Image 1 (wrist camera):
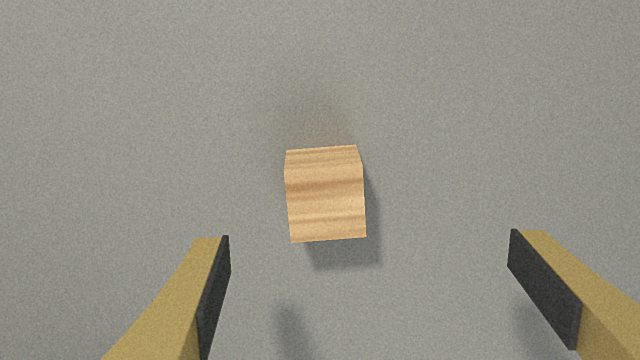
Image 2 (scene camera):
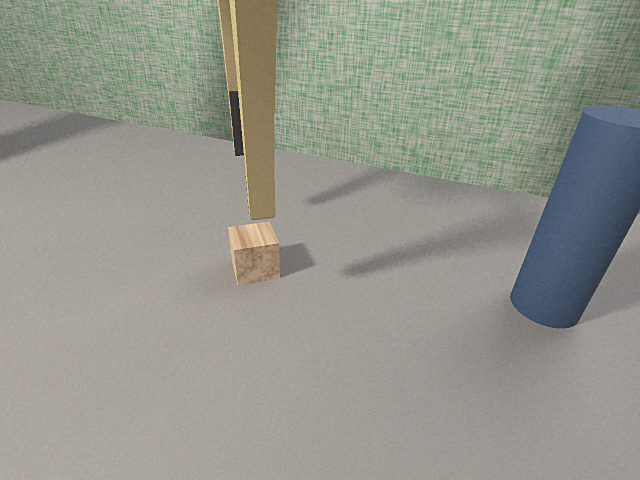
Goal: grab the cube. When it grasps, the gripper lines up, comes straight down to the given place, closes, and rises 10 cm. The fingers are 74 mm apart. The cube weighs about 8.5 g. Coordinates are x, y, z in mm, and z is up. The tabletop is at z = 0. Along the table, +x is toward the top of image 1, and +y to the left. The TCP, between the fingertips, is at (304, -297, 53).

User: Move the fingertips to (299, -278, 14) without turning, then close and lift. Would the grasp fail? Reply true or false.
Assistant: false

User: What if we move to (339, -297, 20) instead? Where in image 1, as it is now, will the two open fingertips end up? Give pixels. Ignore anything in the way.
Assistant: (238, 98) and (483, 94)
